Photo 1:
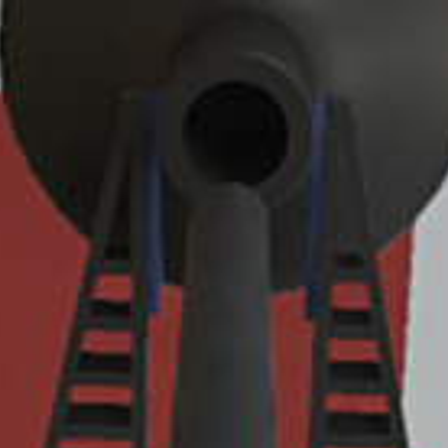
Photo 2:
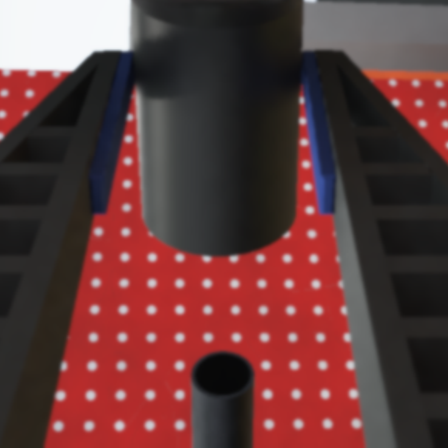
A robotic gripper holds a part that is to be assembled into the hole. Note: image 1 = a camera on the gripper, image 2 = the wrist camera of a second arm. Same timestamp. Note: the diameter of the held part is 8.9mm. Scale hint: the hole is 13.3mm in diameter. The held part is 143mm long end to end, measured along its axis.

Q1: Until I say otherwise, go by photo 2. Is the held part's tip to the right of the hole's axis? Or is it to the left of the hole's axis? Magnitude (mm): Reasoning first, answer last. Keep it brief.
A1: Tip at (222, 374), hole at (219, 210)
Gap along the axis ≈ 24.6 mm
Pushed straight in, it lands at (221, 230)
Its miss has a component of 1.7 px to the right
Scale that way ≈ 7.74 px/mm
Offset = 1.7 / 7.74 = 0.2 mm
Answer: Right, 0.2 mm
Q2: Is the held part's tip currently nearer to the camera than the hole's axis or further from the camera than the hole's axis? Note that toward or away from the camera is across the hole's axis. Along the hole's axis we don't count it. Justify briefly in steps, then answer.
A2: Photo 2: tip at (222, 374), hole at (219, 210)
Photo 1: tip at (228, 222), hole at (235, 135)
Let g be the gap along the axis, d the offset away from photo 2's camera, and s the offset to the right in photo 2
s ≈ 0.2 mm
In photo 2 it looks 22.5 mm out along the axis: 0.81 g - 0.58 d = 22.5
In photo 1 it looks 9.4 mm out along the axis: 0.22 g - 0.98 d + 0.01 s = 9.4
Solving: g = 24.9 mm, d = -4.0 mm
Answer: Nearer
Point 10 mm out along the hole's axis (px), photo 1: (234, 154)
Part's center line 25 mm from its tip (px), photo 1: (227, 279)
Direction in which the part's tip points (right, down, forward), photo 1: [-0.01, -0.47, 0.88]
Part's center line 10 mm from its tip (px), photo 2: (222, 424)
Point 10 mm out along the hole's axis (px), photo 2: (220, 271)
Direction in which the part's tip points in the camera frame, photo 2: [0.01, -0.87, -0.49]
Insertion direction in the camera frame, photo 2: [0.00, -0.88, -0.47]
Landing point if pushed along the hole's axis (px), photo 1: (231, 170)
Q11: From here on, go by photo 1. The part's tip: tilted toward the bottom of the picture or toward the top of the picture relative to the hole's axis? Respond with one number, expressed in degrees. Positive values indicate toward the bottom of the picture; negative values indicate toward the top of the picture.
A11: 1
